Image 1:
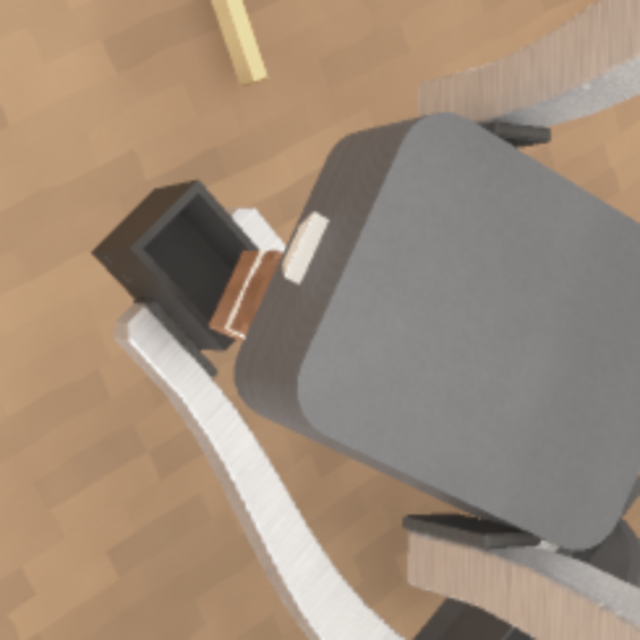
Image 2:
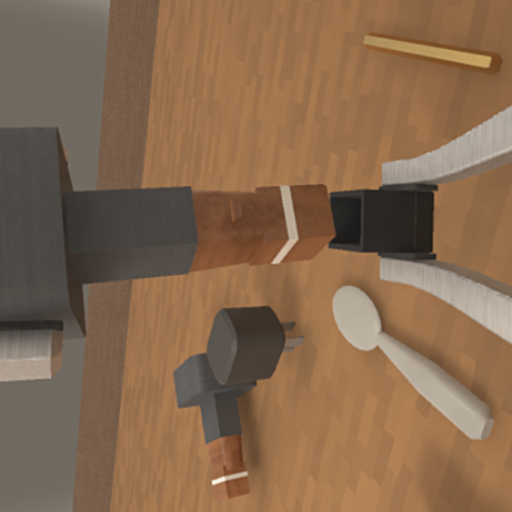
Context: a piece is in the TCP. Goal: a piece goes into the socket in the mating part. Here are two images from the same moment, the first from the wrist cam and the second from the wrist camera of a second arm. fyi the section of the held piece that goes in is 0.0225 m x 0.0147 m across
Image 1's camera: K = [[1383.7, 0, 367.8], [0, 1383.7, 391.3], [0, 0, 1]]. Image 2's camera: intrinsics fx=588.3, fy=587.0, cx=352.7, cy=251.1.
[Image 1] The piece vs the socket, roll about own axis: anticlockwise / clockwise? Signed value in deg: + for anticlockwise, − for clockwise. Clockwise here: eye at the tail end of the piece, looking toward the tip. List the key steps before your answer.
Across its tip, its midline runs from [262, 350] to [294, 280]
Matched to the socket, that would run from [252, 343] to [304, 288]
So it's rolled about 20° anticlockwise
So: 20
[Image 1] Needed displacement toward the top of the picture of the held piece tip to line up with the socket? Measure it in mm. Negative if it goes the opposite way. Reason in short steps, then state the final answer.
Tip at [278, 315], socket at [212, 266]
Gap along the axis ≈ 12.9 mm
Pushed straight in, it lands at [249, 315]
Its miss has a component of 49.9 px toward the bottom of the picture
Scale that way ≈ 5.38 px/mm
Offset = 49.9 / 5.38 = 9.3 mm
So: 9.3
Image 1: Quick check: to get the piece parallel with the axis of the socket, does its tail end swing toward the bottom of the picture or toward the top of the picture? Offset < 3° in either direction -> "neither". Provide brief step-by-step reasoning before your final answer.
Tip at [278, 315]
50 mm back along its center line: [392, 327]
If it were straight, that would be at [420, 318]
The difference has a component of 7.8 px toward the bottom of the picture
At about 6.8 px/mm, that's 7.8 / 6.8 = 1.1 mm
Its tail end leans asin(1.1 / 50) = 1° that way, so its tip points toward the top of the picture
So: neither
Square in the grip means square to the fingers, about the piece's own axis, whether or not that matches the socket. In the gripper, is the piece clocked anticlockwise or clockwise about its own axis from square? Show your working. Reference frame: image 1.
Across its tip, its midline runs from [262, 350] to [294, 280]
Square in the fingers, that would run from [277, 354] to [279, 276]
So it's rolled about 24° clockwise
So: Clockwise
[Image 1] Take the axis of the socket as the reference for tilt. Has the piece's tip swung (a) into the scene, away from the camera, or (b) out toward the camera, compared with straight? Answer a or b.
a
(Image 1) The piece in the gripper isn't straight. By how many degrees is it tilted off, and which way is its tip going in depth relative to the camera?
5°, tip away from the camera
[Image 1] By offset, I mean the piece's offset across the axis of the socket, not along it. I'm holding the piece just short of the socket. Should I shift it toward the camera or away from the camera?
I should shift it toward the camera.
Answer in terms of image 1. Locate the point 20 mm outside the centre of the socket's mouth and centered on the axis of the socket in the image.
[256, 263]
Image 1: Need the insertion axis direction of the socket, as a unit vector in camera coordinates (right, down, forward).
[-0.48, -0.06, 0.88]
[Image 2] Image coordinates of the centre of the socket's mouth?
[344, 220]
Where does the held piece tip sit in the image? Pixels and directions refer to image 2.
[319, 223]
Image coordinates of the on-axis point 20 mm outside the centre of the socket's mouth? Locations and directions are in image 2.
[282, 219]
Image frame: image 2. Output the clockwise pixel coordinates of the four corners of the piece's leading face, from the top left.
[326, 185], [335, 235], [313, 258], [305, 213]
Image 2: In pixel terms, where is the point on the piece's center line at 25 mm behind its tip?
[230, 230]
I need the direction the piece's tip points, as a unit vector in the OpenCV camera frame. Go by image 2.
[0.93, -0.09, 0.37]
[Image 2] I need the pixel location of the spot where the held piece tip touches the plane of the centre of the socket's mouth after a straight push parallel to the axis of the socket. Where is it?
[361, 224]
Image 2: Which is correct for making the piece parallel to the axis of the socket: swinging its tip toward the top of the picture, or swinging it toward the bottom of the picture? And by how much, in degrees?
5° down
